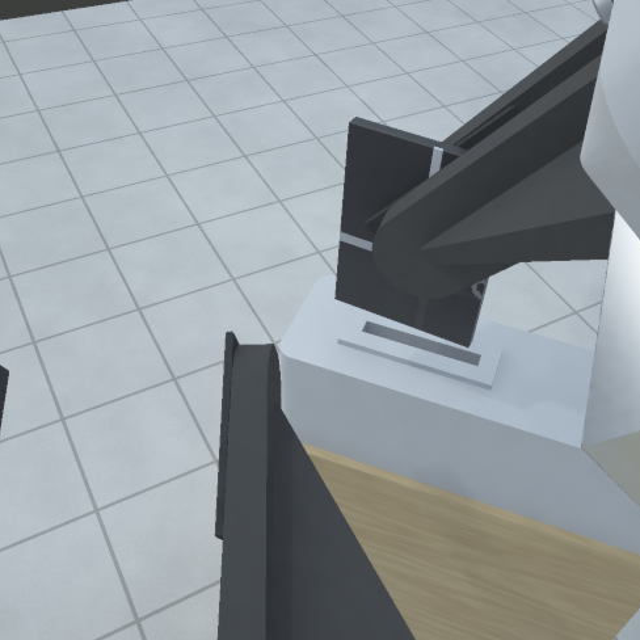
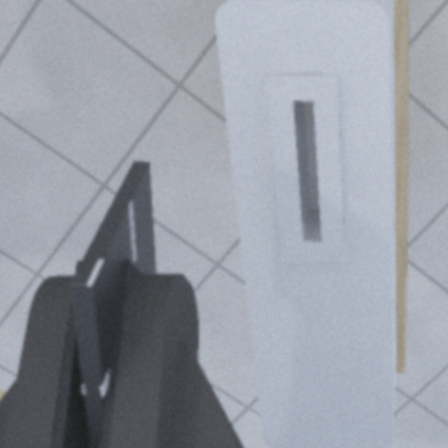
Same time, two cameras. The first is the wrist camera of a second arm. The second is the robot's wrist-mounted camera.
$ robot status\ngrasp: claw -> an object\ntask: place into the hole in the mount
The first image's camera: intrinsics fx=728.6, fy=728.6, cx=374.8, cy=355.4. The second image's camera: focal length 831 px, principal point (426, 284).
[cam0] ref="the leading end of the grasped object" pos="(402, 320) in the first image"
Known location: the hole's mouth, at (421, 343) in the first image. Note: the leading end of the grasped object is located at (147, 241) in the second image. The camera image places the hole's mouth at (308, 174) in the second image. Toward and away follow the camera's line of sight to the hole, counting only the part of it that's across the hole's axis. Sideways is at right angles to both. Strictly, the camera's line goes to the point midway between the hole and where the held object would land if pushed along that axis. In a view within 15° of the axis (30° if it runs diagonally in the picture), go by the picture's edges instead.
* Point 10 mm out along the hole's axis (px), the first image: (427, 309)
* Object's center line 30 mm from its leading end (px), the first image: (429, 155)
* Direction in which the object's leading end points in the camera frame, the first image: [-0.10, 0.72, 0.69]
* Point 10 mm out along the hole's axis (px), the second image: (300, 200)
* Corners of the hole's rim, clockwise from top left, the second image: (292, 100), (313, 100), (321, 242), (302, 241)
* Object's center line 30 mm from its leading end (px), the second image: (96, 370)
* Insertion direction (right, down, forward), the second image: [-0.01, -0.51, 0.86]
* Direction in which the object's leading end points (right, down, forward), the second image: [-0.10, -0.51, 0.86]
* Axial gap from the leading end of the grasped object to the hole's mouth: 25.2 mm
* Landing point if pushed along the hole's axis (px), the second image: (189, 169)
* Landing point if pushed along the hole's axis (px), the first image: (389, 411)
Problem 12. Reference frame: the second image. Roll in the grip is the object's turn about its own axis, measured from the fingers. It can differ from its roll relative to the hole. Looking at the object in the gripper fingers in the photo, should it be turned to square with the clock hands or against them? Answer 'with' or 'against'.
against
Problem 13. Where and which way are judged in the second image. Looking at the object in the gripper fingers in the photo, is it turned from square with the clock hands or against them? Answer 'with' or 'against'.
with
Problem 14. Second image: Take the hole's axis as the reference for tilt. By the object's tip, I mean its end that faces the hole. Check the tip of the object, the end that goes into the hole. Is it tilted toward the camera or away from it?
Away from it
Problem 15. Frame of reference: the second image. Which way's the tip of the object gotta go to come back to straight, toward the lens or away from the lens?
Toward
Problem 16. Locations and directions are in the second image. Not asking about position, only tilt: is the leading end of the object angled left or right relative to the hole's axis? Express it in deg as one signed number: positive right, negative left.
-5
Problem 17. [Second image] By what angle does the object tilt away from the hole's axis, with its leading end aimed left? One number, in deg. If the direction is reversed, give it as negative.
5
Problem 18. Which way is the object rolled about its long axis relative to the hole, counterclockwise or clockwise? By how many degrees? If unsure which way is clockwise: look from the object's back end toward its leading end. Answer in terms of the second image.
Clockwise, 5°
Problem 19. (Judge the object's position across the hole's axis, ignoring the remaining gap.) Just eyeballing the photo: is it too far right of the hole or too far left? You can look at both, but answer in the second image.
It's too far left.
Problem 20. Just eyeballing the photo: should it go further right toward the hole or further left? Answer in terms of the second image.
It should go further right.
